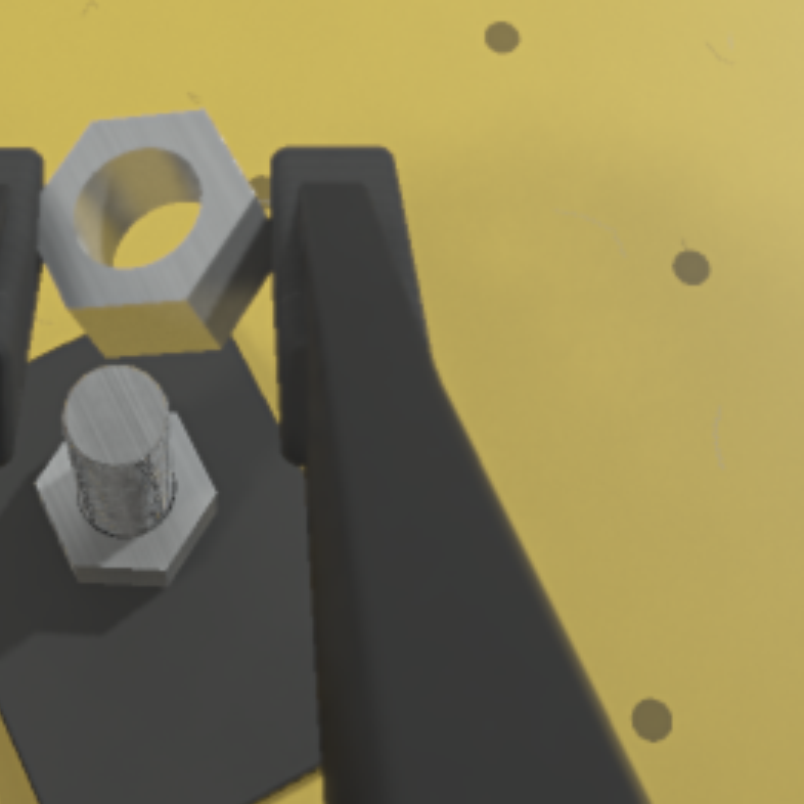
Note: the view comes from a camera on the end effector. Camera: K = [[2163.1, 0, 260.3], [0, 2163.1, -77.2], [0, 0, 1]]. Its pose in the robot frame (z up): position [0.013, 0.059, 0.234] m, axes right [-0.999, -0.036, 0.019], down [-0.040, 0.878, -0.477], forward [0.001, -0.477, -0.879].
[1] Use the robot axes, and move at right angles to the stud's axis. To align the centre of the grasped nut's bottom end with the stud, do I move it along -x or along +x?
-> +x
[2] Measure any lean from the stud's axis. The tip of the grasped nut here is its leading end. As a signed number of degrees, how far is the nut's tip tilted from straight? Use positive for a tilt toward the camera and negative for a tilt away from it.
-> +11.4°
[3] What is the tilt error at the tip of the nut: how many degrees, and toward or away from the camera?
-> 11.4° toward the camera
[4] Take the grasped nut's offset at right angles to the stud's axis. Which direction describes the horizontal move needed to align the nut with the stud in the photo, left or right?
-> Left
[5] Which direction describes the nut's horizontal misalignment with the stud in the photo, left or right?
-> Right
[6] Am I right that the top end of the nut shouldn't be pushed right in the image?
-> No
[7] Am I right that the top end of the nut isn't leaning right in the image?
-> Yes
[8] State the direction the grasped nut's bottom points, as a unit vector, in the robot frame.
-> [-0.32, 0.14, -0.94]
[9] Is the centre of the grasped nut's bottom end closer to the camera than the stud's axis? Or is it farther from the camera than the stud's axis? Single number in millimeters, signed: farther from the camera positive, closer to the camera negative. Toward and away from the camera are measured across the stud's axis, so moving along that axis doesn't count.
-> 2
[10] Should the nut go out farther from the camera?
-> No
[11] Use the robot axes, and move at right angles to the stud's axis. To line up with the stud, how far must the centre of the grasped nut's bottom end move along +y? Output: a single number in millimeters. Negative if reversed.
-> 3
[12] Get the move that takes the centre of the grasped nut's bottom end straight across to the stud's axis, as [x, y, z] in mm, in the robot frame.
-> [5.8, 2.7, 0.0]
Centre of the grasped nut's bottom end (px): [174, 260]
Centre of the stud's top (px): [115, 414]
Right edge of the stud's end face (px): [167, 409]
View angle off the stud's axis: 15.9°
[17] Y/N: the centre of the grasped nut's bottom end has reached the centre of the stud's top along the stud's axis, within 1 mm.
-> No
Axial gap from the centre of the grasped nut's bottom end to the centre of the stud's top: 35 mm
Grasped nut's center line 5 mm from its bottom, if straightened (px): [173, 237]
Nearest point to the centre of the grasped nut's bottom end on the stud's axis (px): [97, 289]
